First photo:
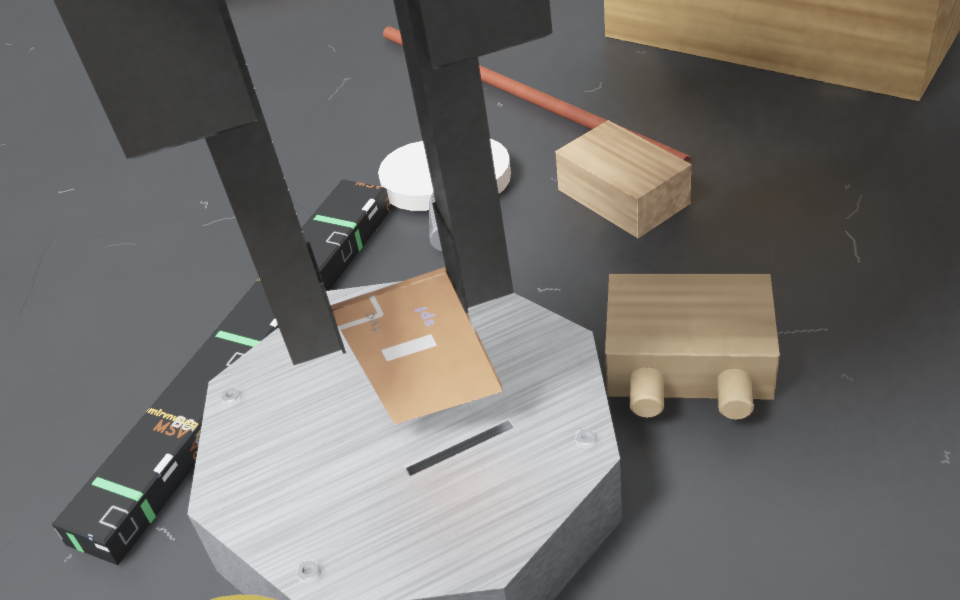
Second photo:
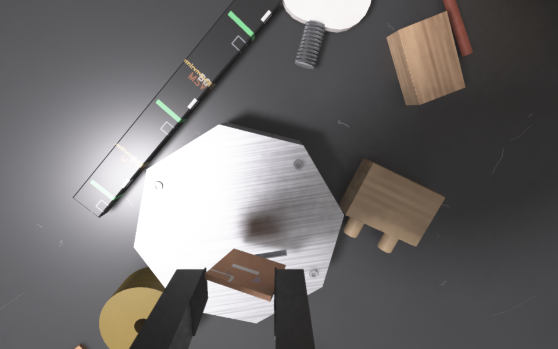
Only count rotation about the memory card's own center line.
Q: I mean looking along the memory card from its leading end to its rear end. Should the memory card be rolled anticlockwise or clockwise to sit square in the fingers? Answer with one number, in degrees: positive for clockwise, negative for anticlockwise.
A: 15
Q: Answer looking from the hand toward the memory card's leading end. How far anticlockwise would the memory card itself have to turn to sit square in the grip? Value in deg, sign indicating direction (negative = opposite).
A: 15
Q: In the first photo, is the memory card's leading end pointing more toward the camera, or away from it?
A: away
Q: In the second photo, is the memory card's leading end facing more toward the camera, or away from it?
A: away
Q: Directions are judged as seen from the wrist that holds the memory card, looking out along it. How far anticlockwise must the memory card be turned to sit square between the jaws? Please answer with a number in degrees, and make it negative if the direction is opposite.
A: 15
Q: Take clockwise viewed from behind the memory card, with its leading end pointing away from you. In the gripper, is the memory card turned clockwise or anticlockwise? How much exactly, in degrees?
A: 15 degrees clockwise
